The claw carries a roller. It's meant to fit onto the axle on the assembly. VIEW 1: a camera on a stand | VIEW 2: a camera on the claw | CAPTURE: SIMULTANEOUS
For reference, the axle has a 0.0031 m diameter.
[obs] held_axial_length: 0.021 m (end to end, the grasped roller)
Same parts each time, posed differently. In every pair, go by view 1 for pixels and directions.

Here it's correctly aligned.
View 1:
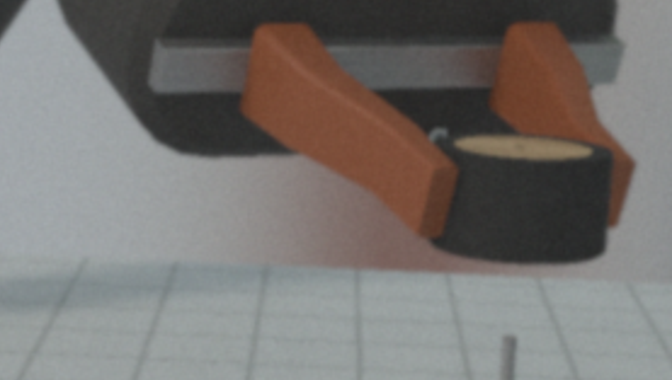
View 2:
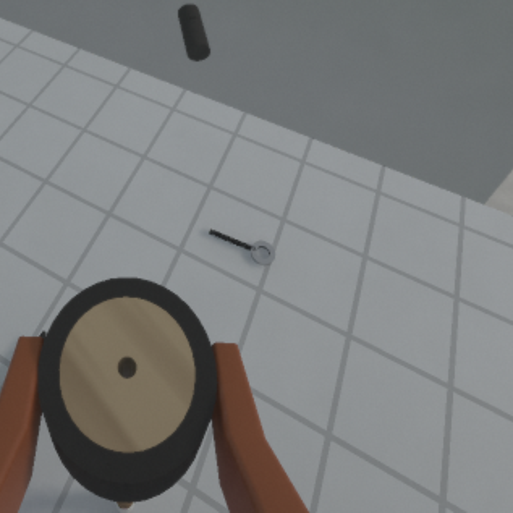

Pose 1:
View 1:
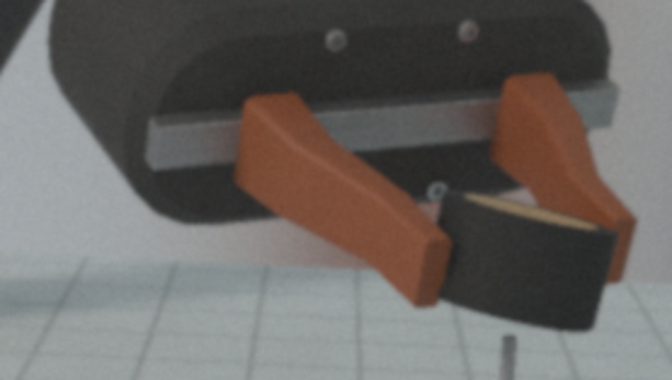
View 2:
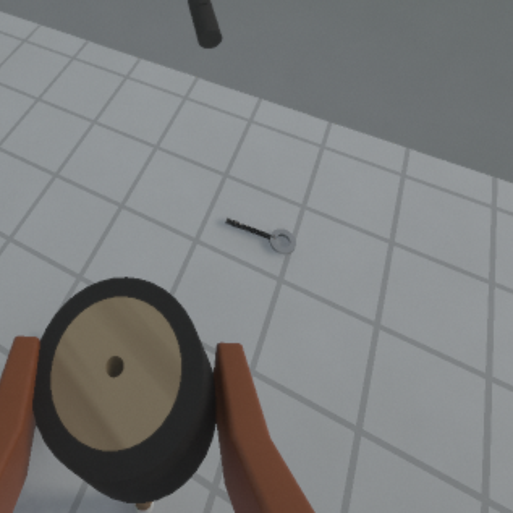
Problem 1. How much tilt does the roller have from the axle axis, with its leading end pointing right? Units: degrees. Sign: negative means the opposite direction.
-10

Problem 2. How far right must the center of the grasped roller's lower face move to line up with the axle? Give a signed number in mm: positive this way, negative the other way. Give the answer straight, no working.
1.2

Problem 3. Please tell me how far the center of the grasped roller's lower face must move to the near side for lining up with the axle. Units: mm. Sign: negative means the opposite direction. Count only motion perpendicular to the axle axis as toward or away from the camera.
-2.4

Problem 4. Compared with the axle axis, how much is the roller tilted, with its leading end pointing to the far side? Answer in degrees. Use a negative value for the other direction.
-6

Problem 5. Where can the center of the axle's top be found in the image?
(509, 336)

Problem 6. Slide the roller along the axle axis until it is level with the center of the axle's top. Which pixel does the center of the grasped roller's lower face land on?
(503, 339)

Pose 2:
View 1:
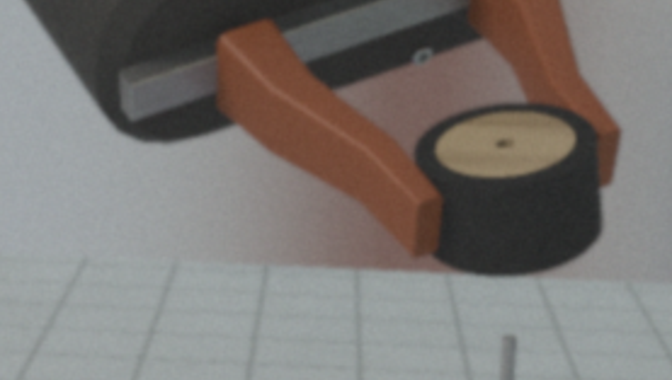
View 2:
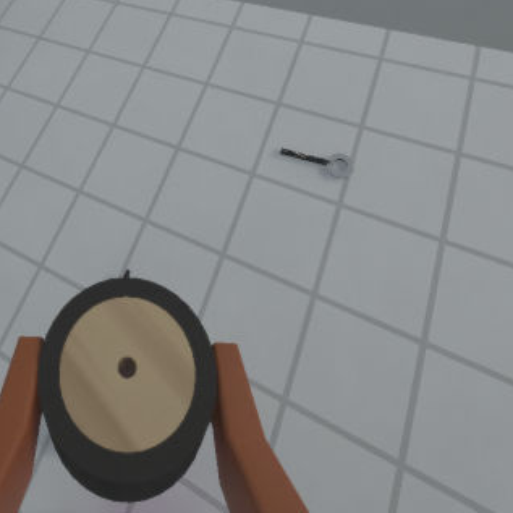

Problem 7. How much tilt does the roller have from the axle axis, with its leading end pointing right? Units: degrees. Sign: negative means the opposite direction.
8

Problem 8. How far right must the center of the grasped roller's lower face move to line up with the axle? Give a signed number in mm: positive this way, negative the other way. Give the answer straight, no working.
0.8

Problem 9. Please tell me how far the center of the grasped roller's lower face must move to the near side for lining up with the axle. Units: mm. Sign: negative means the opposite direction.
1.0

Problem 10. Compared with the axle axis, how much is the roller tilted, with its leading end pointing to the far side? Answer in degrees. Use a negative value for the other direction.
19

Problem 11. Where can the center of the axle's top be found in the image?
(509, 336)

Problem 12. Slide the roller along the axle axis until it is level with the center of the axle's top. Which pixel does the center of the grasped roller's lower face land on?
(506, 335)
